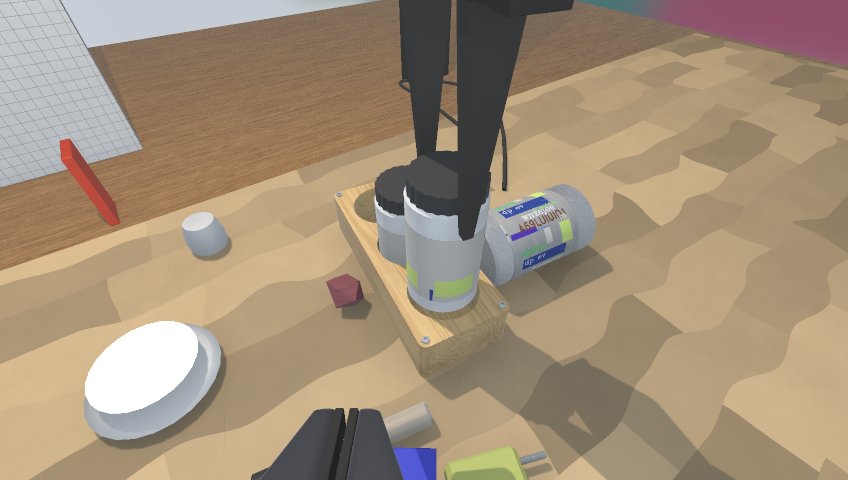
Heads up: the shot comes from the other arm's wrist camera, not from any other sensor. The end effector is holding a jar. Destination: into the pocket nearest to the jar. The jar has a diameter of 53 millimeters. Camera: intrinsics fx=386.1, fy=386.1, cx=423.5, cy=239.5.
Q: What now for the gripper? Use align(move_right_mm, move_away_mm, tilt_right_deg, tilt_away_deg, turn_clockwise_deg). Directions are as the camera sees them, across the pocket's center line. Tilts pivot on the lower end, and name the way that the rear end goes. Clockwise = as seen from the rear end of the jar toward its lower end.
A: align(1.1, -0.7, 0, 0, 0)
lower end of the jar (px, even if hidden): (441, 285)
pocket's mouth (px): (443, 289)
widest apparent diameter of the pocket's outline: 73 px
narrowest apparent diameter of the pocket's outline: 57 px
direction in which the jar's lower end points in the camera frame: [0.00, 0.72, 0.69]
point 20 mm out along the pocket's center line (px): (444, 272)
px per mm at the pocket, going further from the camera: 1.0
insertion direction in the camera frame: [0.00, 0.72, 0.69]
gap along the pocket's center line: 4 mm
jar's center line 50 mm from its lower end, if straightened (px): (444, 238)
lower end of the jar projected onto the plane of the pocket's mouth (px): (441, 288)
